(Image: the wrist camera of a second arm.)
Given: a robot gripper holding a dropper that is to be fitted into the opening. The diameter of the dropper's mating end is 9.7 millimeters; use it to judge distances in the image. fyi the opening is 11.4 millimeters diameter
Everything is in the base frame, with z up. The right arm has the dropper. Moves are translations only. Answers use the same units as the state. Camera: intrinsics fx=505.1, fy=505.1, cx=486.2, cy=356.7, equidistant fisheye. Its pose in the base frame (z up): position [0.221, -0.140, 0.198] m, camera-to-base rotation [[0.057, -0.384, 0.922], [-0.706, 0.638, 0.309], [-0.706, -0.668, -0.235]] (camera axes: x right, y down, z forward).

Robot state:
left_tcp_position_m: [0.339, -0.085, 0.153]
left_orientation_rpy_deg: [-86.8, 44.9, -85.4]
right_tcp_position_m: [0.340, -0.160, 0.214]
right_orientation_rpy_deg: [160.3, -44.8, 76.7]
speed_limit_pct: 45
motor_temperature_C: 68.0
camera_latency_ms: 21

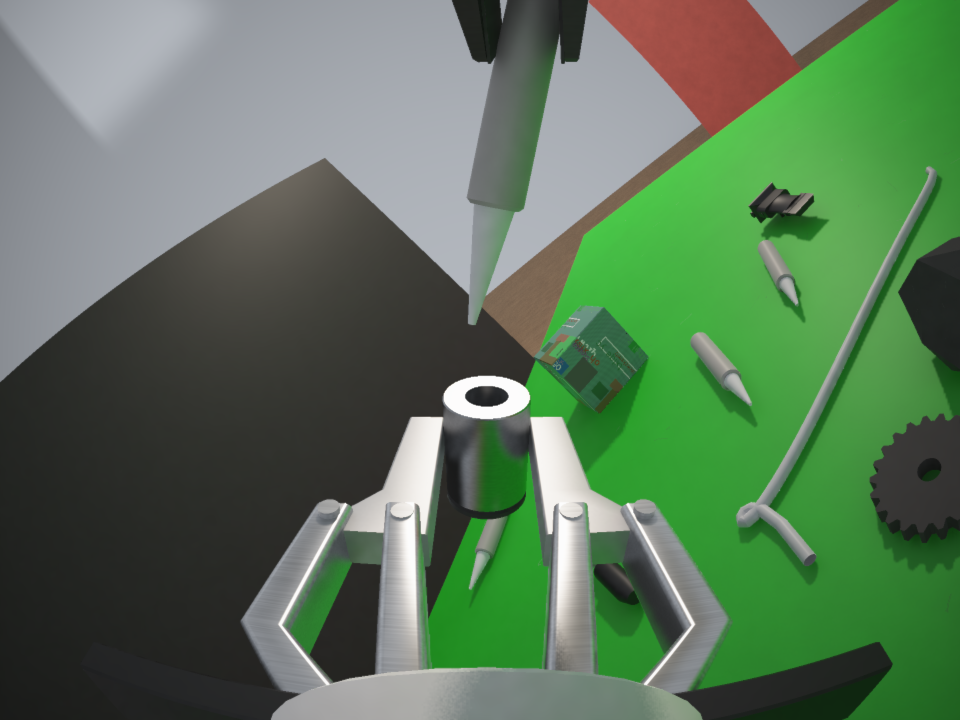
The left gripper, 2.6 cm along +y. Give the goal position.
[0.339, -0.059, 0.153]

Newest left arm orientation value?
[-86.8, 44.9, -85.4]

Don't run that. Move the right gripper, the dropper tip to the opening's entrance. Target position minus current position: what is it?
[0.000, 0.011, -0.016]
